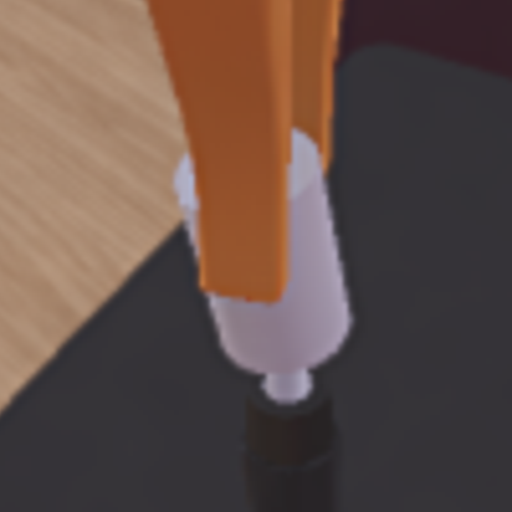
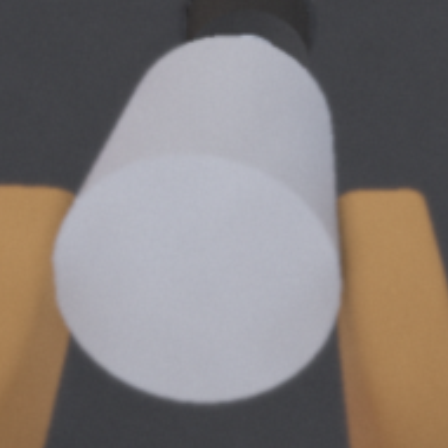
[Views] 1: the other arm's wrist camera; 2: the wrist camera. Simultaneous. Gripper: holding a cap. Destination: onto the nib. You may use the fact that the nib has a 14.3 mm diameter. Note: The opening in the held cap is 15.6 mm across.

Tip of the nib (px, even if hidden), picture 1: [286, 351]
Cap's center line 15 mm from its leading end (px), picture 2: [214, 198]
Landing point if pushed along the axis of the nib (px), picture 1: [286, 359]

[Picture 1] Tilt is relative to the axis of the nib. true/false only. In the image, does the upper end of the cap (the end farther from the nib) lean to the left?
true
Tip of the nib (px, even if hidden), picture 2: [246, 97]

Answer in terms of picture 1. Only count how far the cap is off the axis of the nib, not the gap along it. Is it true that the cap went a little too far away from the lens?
No

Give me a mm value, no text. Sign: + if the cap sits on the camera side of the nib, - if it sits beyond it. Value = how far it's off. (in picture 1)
1.6
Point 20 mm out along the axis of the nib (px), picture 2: [245, 205]
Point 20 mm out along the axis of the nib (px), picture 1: [282, 249]
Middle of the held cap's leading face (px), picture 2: [229, 133]
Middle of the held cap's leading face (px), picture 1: [285, 327]
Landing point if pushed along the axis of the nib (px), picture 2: [230, 101]

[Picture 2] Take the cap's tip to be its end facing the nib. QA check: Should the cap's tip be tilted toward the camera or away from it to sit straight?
The tip should be tilted 8° toward the camera.

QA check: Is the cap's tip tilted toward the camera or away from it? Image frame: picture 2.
The tip is tilted 8° away from the camera.
